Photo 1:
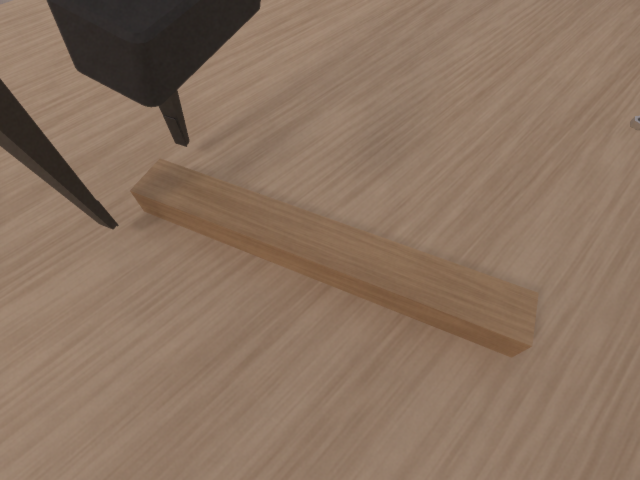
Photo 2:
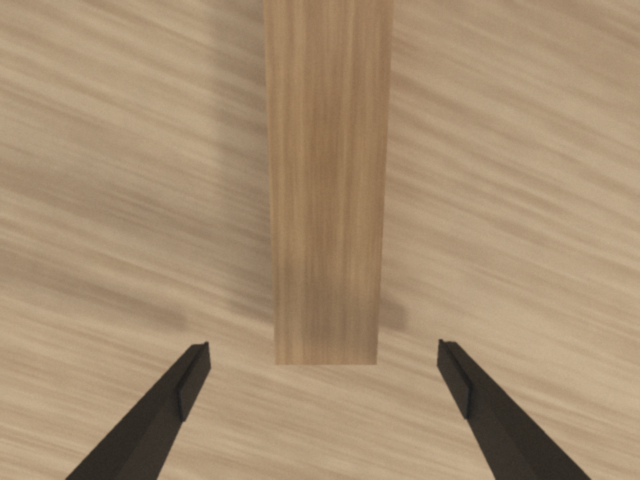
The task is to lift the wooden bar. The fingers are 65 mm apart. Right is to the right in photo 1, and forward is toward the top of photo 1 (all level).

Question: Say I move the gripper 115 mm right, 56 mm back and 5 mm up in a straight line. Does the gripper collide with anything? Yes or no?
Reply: No
